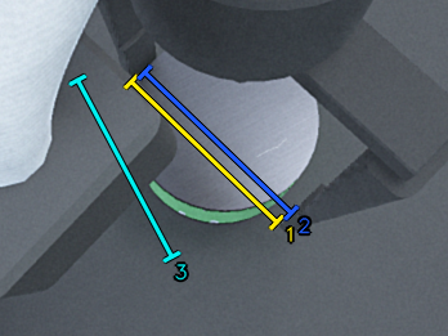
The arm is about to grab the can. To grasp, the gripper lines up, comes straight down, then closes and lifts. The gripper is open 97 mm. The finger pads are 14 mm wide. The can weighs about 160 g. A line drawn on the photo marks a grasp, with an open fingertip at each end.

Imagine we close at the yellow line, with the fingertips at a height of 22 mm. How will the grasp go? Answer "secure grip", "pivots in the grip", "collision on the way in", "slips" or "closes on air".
secure grip
